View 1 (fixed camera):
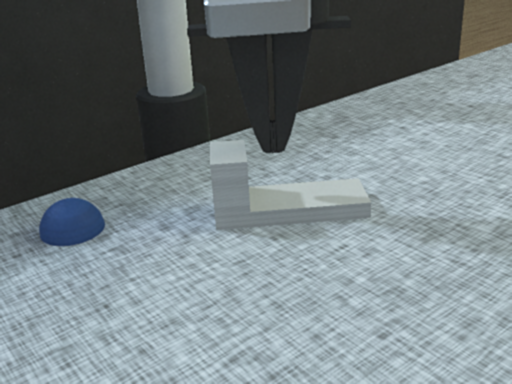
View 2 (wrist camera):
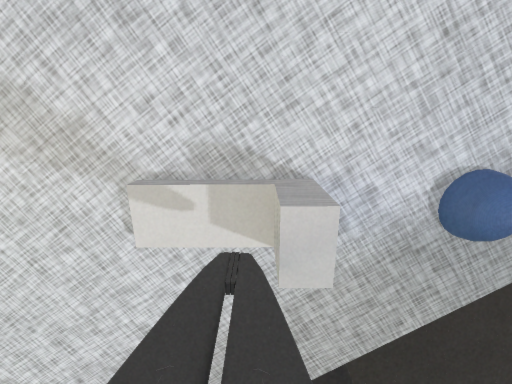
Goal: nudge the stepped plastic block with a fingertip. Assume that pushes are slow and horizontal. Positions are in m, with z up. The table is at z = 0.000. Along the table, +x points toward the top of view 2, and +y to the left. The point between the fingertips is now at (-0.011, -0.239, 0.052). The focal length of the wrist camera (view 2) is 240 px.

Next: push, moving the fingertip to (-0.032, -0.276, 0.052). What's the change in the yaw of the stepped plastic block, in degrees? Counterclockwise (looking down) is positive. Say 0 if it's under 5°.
12
